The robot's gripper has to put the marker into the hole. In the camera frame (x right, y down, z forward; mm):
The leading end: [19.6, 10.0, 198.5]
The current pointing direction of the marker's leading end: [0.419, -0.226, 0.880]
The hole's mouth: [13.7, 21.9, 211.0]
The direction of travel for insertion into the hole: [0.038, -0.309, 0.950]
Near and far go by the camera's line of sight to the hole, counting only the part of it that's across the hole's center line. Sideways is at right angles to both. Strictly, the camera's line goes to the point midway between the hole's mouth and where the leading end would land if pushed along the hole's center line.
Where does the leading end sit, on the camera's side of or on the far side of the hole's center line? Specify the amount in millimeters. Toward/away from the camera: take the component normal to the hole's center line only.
14 mm to the camera's side
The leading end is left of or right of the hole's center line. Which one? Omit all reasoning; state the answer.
right
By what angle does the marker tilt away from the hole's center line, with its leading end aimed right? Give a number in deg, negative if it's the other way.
22
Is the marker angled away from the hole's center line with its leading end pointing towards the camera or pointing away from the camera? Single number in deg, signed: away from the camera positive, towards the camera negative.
6
